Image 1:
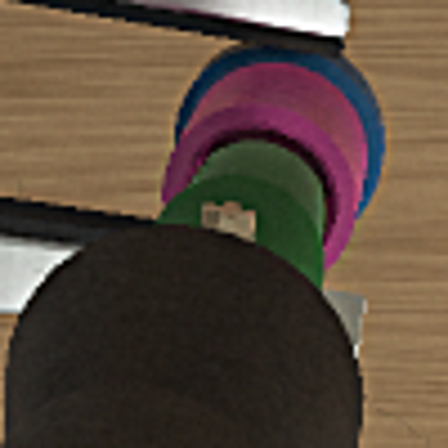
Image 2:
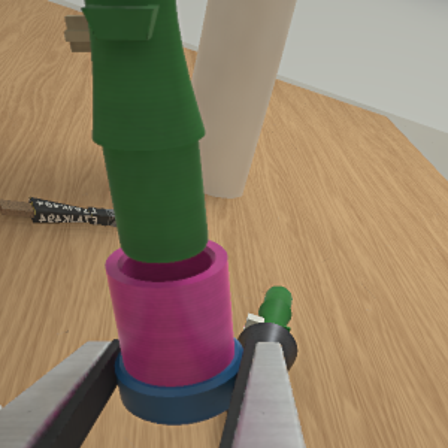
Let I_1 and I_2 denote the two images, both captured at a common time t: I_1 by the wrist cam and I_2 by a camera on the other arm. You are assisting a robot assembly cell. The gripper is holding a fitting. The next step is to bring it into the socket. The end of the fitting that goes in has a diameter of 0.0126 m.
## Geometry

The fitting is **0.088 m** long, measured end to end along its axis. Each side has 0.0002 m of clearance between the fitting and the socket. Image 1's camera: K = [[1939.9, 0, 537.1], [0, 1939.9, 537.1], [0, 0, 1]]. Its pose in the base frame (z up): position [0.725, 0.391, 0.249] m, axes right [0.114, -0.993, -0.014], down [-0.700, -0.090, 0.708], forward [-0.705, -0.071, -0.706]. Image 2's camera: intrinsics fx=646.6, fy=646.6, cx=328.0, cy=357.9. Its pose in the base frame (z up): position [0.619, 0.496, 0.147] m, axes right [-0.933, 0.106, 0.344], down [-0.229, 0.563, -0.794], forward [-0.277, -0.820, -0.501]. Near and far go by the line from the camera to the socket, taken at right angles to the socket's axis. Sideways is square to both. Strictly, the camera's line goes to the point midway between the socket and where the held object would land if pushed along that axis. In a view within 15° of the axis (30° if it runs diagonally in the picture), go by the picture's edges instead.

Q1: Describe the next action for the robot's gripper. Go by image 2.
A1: It's lined up and straight, so guide it straight in.
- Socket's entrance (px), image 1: (259, 200)
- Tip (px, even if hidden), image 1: (257, 208)
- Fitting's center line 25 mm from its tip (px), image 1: (223, 296)
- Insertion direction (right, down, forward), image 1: [-0.02, -0.44, 0.90]
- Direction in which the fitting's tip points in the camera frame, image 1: [-0.02, -0.43, 0.90]
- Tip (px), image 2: (165, 245)
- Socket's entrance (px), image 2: (167, 259)
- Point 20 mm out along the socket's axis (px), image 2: (148, 120)
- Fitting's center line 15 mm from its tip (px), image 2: (150, 140)
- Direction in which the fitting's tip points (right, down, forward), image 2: [-0.01, 0.82, 0.57]
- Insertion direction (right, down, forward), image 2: [-0.02, 0.83, 0.56]
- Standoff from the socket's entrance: 2 mm
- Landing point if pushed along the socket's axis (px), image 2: (167, 259)
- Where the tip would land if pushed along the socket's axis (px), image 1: (260, 200)
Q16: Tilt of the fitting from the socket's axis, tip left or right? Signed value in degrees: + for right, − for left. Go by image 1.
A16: 0.2
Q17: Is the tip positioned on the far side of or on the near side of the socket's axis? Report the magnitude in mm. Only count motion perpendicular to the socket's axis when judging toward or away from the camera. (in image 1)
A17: 0 mm
